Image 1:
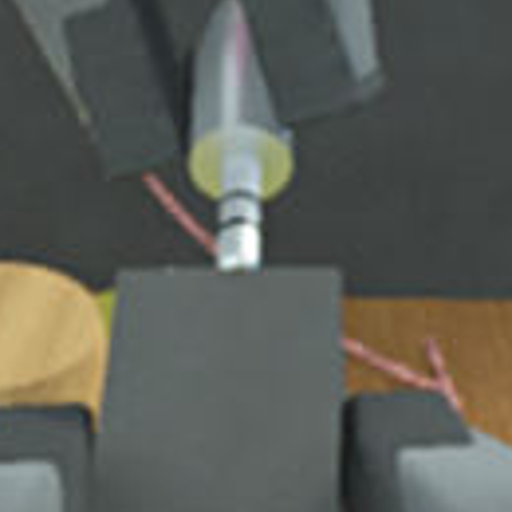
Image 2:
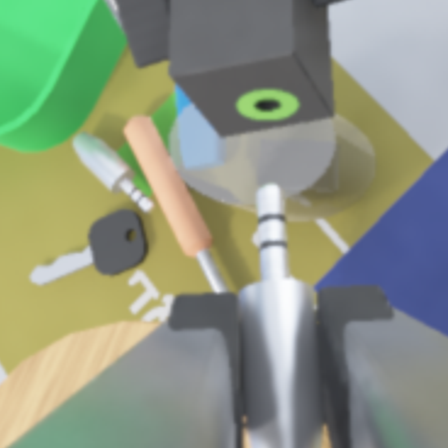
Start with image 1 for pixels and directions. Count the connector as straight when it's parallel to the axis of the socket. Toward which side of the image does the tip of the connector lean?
Right
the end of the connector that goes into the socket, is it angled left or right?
right
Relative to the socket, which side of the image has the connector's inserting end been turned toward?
Right
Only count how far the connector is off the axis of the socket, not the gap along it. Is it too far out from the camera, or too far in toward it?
Too far out from the camera, 1.2 mm.
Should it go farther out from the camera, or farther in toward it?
Farther in toward the camera, 1.2 mm.
